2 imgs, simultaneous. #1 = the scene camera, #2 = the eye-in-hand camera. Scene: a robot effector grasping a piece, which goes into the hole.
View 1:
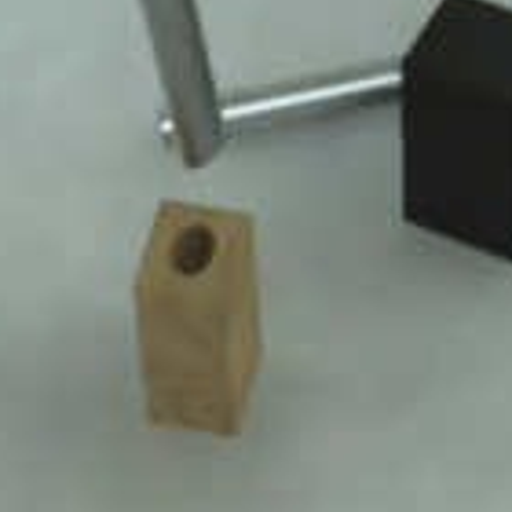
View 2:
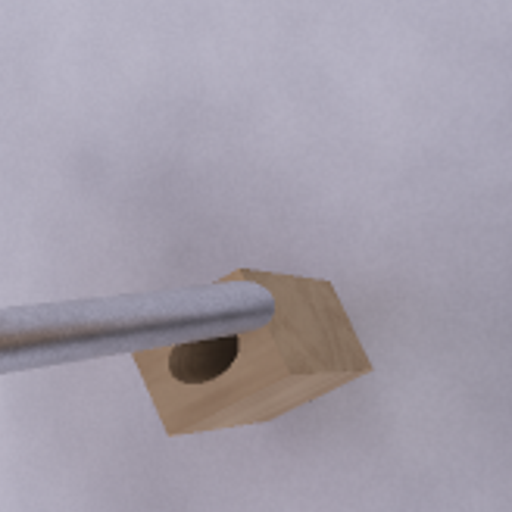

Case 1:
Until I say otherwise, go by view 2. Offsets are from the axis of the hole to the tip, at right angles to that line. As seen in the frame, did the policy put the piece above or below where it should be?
Above
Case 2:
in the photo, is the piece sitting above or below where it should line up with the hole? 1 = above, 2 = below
1
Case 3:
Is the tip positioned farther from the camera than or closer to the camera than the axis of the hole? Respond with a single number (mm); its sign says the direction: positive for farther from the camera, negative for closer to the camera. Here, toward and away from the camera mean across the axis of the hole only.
-9.7
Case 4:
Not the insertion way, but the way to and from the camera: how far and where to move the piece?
9.7 mm farther from the camera
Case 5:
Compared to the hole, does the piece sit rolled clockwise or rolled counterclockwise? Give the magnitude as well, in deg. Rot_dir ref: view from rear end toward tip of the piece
25 degrees clockwise
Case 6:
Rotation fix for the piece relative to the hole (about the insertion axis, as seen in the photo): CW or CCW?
CCW
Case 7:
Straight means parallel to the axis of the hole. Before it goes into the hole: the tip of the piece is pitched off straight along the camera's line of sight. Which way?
Toward the lens
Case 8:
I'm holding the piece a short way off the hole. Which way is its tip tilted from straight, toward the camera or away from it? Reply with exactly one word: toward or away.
toward
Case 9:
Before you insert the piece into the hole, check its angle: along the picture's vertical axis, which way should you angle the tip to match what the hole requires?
Down
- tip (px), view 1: (202, 145)
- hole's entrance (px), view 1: (192, 250)
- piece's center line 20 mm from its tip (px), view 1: (187, 84)
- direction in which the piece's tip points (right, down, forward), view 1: [0.08, 0.31, 0.95]
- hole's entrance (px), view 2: (203, 354)
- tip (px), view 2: (239, 307)
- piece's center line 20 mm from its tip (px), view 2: (128, 322)
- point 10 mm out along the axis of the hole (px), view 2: (169, 354)
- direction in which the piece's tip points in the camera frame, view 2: [0.70, -0.13, 0.70]
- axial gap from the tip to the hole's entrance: 12.2 mm
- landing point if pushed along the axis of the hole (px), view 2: (277, 309)
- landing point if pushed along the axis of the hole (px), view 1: (207, 195)
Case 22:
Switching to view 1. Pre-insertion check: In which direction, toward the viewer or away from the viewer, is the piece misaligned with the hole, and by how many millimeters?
Away from the viewer, 10.9 mm
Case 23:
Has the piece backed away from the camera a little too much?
Yes
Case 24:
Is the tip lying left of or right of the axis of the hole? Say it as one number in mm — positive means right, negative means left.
3.1
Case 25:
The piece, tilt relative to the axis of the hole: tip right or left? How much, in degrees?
4 degrees right
